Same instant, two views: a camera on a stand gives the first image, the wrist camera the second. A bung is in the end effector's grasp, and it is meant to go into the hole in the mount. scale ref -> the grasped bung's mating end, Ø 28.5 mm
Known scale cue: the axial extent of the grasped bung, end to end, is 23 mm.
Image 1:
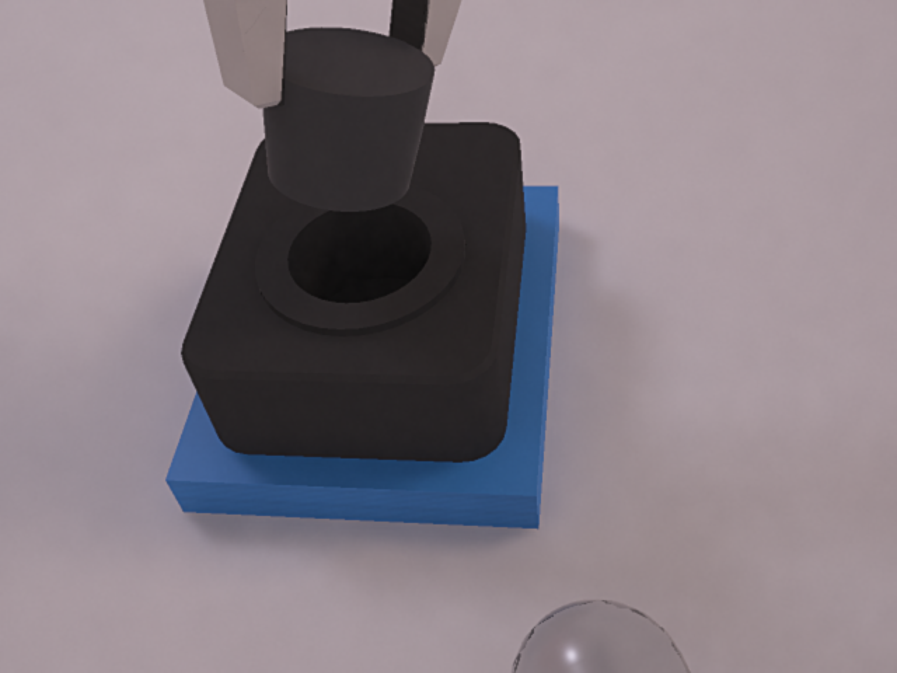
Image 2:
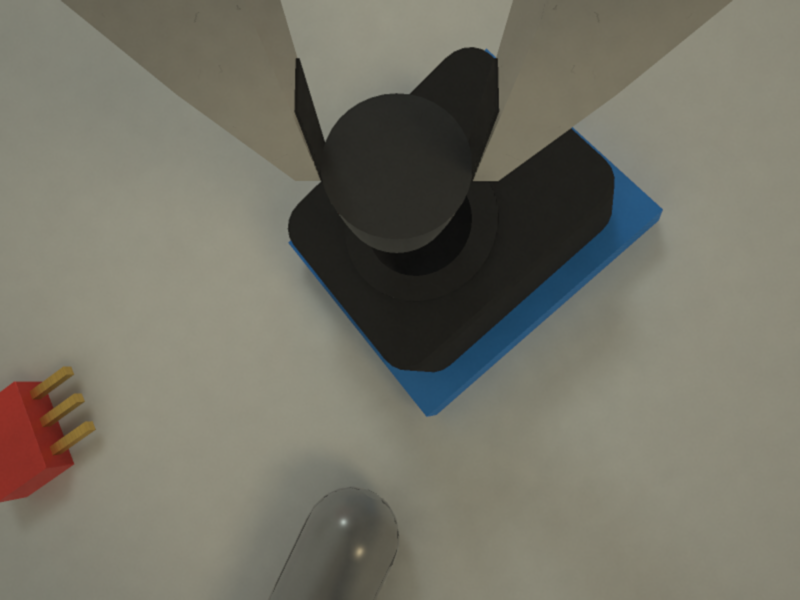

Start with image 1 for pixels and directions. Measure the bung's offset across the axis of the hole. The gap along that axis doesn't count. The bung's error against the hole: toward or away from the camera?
Away
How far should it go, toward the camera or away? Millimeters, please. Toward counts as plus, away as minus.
+1 mm
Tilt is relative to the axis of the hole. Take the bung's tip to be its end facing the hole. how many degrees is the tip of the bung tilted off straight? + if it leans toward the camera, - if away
+9°
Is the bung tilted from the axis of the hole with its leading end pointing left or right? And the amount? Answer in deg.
Left, 16 degrees
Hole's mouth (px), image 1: [359, 250]
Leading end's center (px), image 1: [339, 175]
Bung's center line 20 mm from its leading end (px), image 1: [347, 73]
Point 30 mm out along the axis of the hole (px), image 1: [330, 127]
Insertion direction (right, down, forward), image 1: [0.11, 0.66, 0.74]
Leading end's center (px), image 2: [396, 198]
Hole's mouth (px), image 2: [418, 222]
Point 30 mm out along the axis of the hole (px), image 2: [379, 187]
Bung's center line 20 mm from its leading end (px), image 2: [396, 169]
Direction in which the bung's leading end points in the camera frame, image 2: [0.00, 0.13, 0.99]
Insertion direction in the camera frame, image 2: [0.31, 0.14, 0.94]
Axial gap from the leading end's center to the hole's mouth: 18 mm
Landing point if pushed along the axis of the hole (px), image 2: [418, 218]
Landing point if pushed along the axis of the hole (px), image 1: [356, 247]
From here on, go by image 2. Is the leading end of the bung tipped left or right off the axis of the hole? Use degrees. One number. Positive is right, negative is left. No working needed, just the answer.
-18
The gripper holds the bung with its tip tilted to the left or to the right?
The tip is tilted to the left.
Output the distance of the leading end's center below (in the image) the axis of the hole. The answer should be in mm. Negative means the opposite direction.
-1
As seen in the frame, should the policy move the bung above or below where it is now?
Below
